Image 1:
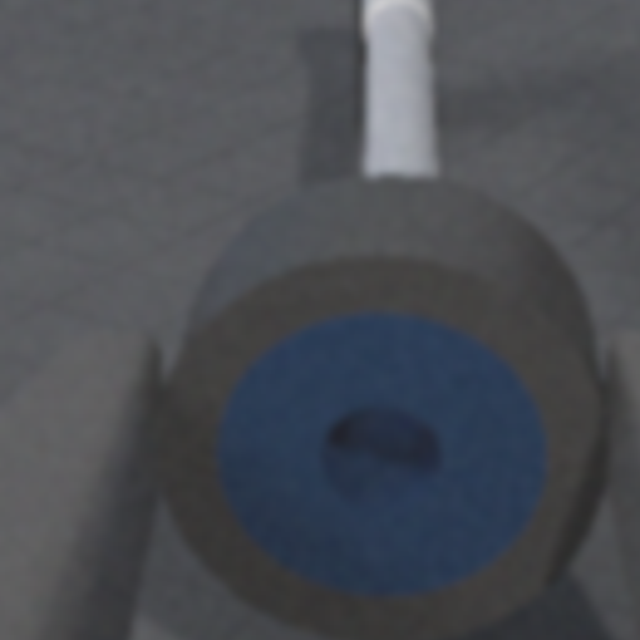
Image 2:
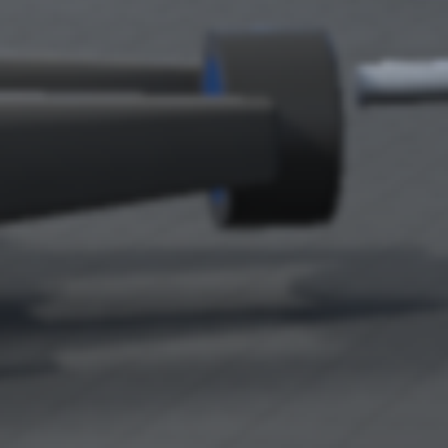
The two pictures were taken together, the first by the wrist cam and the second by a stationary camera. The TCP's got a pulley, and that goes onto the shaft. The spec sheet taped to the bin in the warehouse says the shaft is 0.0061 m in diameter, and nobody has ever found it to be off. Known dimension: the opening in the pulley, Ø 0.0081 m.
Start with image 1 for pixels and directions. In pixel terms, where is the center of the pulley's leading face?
(391, 357)
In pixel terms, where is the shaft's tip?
(403, 261)
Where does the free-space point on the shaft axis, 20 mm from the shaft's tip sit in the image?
(406, 372)
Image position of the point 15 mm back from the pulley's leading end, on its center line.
(382, 447)
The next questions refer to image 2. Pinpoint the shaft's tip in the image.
(358, 86)
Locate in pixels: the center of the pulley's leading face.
(327, 126)
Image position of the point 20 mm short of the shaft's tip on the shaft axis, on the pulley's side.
(224, 92)
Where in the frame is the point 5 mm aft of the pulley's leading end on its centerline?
(293, 127)
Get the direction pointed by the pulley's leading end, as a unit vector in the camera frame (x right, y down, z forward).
[0.98, -0.05, 0.20]
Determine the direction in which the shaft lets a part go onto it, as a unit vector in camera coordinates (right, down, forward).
[0.97, -0.05, 0.24]
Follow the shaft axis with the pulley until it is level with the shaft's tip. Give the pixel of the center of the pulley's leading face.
(356, 124)
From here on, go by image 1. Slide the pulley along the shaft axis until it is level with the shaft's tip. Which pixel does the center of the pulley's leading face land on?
(391, 332)
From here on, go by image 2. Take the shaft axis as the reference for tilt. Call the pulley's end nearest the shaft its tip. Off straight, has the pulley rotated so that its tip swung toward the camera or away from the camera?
Toward the camera
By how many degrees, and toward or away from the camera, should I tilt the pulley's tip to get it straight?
2 degrees, away from the camera.
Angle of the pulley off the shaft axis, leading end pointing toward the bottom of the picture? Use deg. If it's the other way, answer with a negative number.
0
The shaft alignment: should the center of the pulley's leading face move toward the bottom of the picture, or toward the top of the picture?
Up
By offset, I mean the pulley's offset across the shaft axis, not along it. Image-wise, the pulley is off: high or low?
Low
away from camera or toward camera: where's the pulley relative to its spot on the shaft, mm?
away from camera, 1.9 mm
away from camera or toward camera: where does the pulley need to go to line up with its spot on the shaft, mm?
toward camera, 1.9 mm
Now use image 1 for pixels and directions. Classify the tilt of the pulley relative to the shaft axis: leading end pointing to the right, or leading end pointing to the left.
Right
